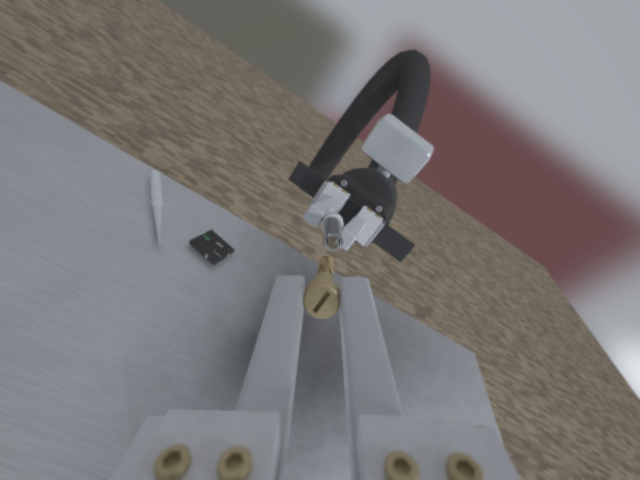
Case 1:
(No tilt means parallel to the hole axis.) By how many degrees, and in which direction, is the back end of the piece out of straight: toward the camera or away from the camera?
8°, toward the camera
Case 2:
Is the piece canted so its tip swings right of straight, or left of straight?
Right
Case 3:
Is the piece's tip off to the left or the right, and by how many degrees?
The right, 2°
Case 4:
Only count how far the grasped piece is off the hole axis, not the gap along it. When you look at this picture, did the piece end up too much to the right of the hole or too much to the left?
left
